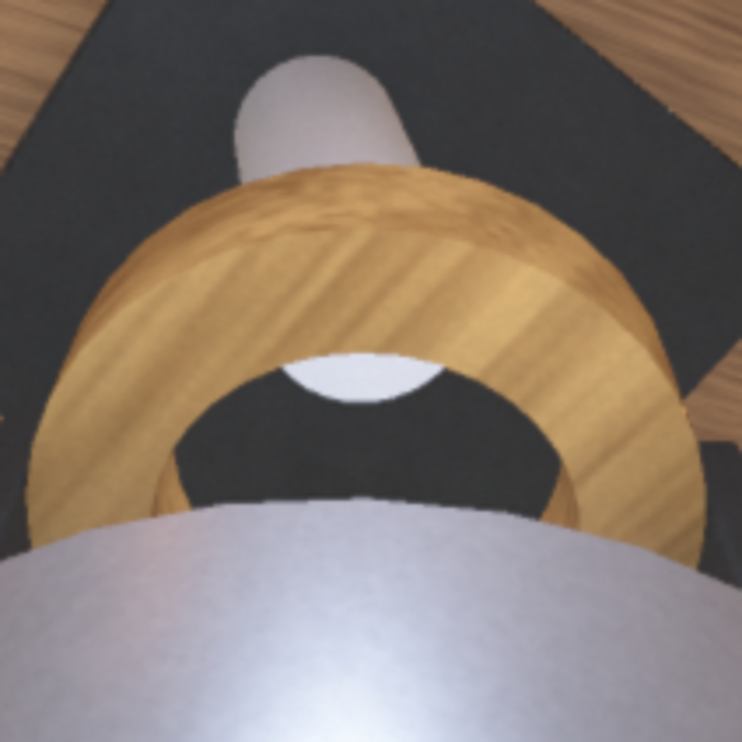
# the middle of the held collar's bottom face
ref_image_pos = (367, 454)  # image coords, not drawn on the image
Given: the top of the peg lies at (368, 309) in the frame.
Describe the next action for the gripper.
Tilt the held collar's tail end 9 degrees right, pivoting on its leading end. Move the held collar 4.0 mm right and 9.1 mm farther from the camera. Then slide it straight on.
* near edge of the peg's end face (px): (342, 212)
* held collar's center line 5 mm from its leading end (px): (366, 487)

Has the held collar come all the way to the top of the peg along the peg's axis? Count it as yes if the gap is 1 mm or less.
no
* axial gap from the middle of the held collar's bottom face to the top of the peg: 43.1 mm
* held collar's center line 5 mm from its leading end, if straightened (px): (376, 486)
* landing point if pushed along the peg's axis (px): (316, 249)
